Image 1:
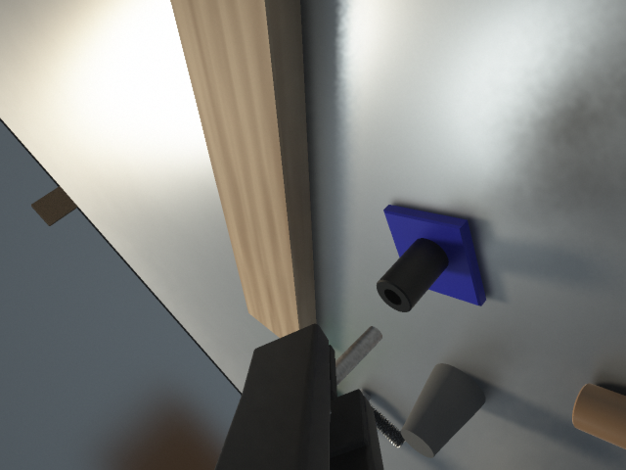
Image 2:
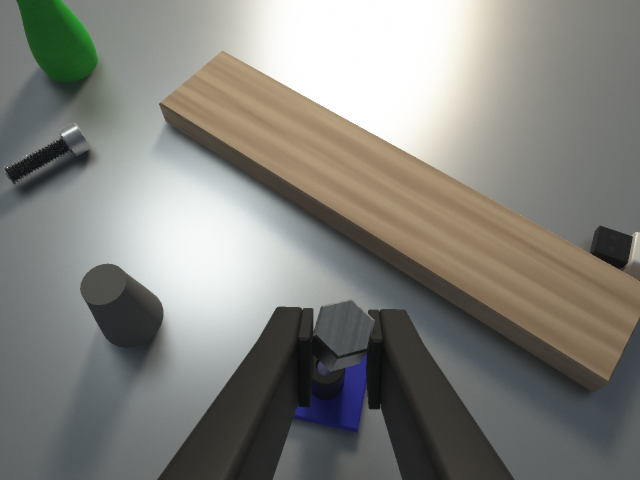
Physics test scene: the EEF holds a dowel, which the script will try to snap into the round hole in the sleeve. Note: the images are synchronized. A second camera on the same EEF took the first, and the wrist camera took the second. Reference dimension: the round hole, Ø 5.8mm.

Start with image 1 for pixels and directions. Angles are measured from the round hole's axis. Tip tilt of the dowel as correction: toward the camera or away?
As correction, the tip should be tilted 7° toward the camera.
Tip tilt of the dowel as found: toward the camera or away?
As found, the tip is tilted 7° away from the camera.
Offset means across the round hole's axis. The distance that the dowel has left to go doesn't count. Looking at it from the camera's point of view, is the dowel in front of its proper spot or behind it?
front
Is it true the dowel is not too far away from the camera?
Yes
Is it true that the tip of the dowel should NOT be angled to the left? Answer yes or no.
no
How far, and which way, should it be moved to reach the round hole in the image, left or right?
3 mm left
